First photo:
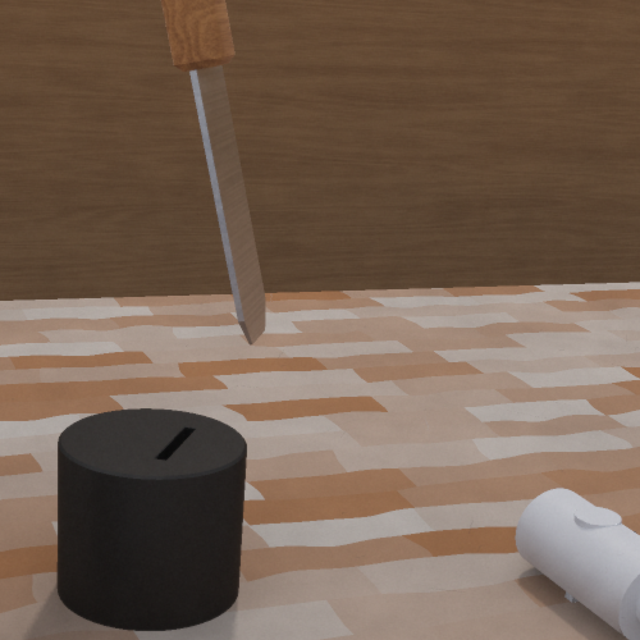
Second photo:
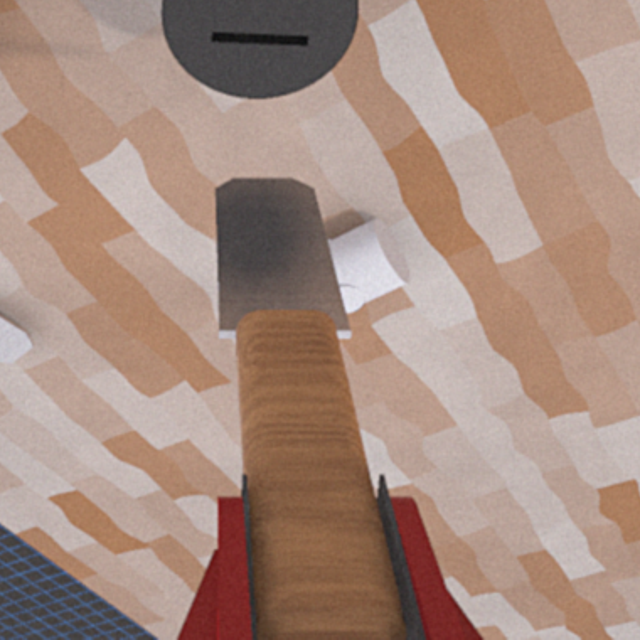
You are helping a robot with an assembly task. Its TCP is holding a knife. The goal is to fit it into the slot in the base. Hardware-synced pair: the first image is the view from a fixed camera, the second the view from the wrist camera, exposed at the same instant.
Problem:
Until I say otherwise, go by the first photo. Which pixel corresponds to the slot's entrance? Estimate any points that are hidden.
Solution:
[175, 442]
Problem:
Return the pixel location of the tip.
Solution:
[257, 337]
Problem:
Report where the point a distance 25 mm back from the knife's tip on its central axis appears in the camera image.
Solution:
[241, 250]
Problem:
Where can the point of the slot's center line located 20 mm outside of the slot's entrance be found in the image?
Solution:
[178, 378]
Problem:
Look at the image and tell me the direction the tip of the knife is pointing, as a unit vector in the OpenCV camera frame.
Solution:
[0.17, 0.94, 0.30]
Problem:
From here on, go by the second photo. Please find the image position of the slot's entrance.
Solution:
[260, 39]
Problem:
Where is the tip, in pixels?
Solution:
[262, 178]
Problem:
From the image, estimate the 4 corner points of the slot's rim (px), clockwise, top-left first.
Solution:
[211, 32], [309, 36], [308, 46], [211, 42]
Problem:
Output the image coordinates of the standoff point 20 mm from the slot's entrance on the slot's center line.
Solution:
[262, 77]
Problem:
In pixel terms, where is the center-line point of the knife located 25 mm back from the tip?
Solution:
[268, 220]
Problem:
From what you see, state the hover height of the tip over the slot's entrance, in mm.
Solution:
35
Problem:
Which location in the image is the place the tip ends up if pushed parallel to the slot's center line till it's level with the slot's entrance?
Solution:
[258, 105]
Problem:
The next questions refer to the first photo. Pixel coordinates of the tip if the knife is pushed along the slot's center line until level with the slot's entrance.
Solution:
[250, 452]
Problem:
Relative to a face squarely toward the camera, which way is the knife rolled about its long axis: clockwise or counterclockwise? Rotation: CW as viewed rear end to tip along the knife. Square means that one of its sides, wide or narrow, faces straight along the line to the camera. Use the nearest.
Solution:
clockwise
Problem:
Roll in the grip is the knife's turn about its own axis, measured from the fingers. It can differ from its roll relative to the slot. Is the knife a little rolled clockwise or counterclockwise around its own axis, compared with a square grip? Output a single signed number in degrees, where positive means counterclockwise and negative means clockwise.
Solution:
0
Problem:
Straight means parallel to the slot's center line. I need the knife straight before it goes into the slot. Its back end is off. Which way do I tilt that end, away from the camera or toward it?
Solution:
Toward the camera.
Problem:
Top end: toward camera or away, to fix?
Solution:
toward
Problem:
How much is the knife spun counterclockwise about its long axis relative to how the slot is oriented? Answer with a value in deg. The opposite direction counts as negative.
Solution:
+2
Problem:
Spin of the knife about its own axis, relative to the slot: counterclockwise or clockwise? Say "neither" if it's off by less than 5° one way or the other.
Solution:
neither
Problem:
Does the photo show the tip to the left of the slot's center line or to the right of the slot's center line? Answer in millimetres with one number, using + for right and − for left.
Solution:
+22
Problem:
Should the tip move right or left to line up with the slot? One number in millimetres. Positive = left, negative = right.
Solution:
+22
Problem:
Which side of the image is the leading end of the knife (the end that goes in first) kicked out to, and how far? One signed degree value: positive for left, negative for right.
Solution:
-14°
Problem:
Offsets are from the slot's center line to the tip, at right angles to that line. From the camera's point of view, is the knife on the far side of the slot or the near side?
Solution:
The near side
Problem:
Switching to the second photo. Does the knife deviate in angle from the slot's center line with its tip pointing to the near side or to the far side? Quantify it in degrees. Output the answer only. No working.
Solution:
14° to the far side
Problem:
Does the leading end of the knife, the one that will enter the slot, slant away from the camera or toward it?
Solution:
away
